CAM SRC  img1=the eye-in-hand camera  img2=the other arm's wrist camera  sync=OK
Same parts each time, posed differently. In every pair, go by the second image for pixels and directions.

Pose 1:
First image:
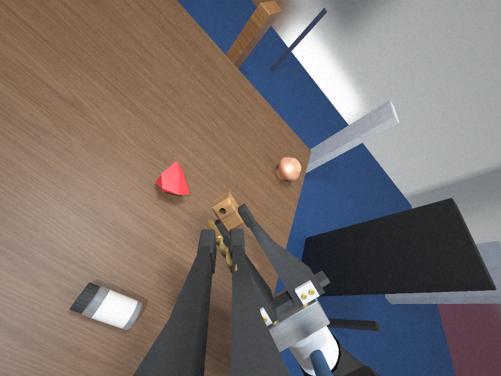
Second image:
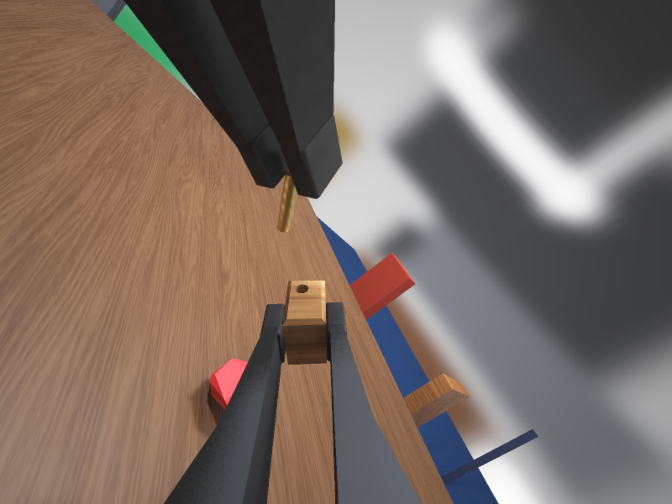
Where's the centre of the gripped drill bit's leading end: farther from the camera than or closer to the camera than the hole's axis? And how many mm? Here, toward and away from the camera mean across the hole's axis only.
farther, 4.7 mm

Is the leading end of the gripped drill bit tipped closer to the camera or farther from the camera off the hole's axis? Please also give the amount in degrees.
farther, 15 degrees

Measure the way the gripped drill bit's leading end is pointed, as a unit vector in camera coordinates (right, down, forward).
[-0.26, 0.65, 0.72]

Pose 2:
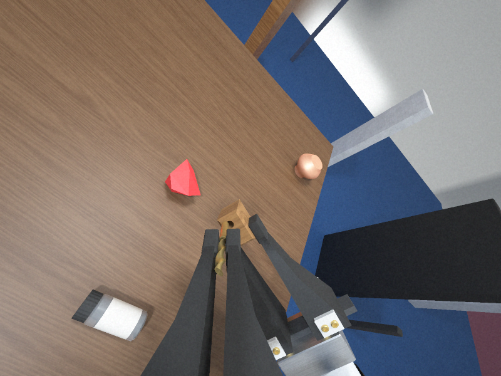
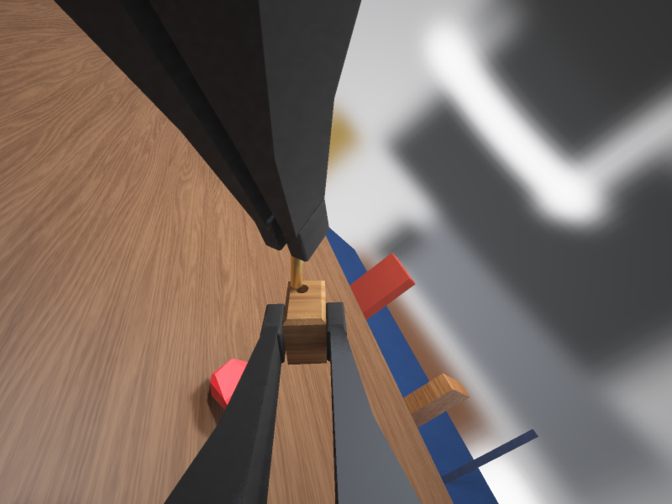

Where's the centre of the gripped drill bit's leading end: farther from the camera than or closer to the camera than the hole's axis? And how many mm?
farther, 2.2 mm

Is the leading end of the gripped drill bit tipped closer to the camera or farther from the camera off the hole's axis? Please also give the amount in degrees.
farther, 1 degree

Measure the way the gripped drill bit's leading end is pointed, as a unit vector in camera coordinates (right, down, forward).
[-0.10, 0.81, 0.58]

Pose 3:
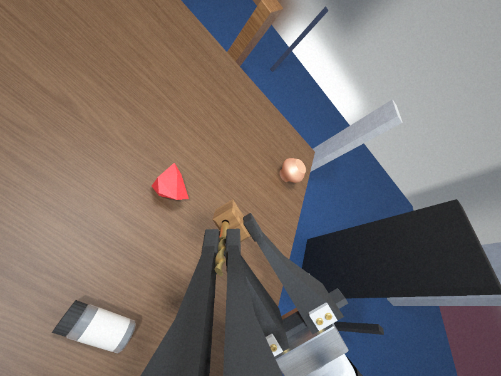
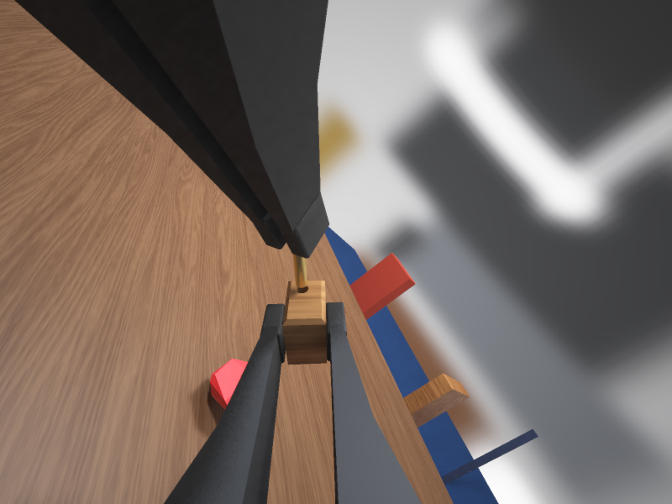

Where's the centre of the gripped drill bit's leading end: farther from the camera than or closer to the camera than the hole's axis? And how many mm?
0.0 mm

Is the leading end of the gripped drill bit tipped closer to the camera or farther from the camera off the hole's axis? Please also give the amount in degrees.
0 degrees

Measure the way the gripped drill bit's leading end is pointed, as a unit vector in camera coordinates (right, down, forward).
[-0.01, 0.82, 0.57]

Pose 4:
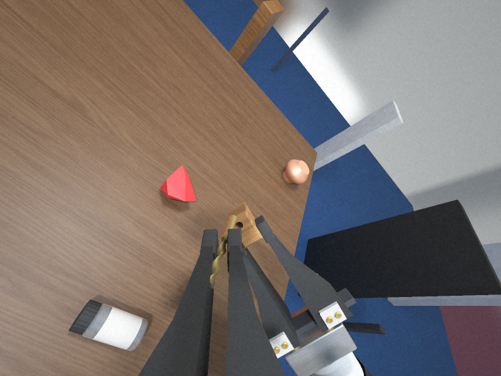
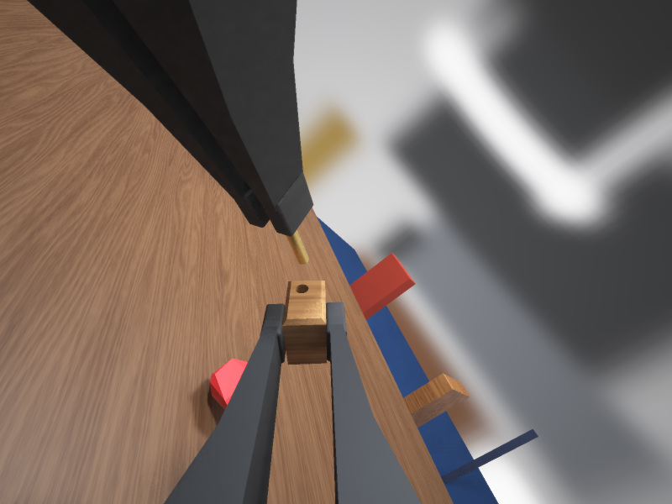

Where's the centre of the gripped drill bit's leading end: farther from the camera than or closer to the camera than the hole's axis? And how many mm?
farther, 10.4 mm

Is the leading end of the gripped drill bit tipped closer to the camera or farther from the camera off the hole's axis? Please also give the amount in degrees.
farther, 4 degrees

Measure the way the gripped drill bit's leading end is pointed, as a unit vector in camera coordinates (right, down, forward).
[0.24, 0.73, 0.64]
